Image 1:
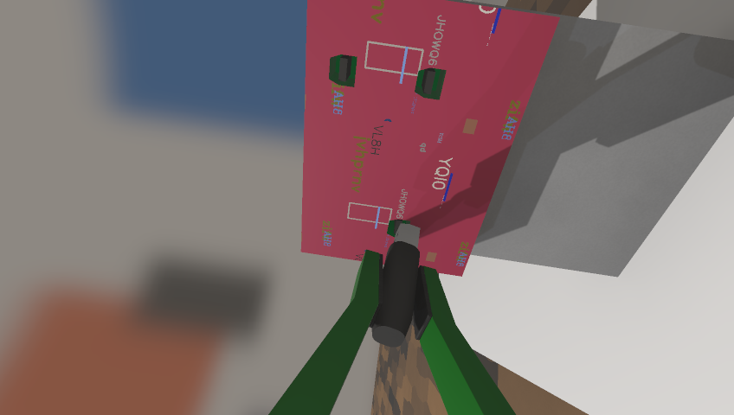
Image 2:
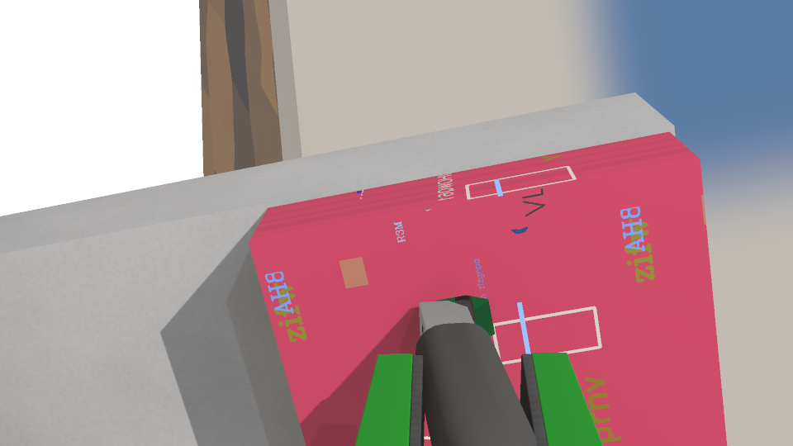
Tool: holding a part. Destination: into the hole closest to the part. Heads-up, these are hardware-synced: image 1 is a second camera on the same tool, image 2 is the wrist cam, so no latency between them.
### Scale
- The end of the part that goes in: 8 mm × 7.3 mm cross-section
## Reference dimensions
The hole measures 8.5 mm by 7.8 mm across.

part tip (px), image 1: (407, 231)
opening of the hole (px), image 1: (398, 228)
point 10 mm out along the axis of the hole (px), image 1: (398, 245)
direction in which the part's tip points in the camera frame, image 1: [0.21, -0.56, 0.81]
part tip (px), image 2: (443, 325)
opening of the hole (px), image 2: (466, 321)
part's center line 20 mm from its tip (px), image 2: (462, 382)
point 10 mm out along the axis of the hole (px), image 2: (469, 352)
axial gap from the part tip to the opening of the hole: 0.7 mm
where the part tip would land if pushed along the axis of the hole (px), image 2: (443, 323)
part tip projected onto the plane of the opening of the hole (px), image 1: (407, 230)

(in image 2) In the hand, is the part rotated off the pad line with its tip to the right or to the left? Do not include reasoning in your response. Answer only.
left

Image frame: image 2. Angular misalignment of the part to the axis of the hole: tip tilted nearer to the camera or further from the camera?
further

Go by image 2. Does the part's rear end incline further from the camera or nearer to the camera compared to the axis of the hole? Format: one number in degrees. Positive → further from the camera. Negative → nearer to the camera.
-4

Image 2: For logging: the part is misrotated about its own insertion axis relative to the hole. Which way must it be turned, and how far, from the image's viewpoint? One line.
counterclockwise 10 degrees

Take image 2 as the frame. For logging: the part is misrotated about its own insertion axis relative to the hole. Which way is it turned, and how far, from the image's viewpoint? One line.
clockwise 10 degrees

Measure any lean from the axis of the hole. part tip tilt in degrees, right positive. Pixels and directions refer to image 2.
-6

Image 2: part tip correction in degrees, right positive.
6
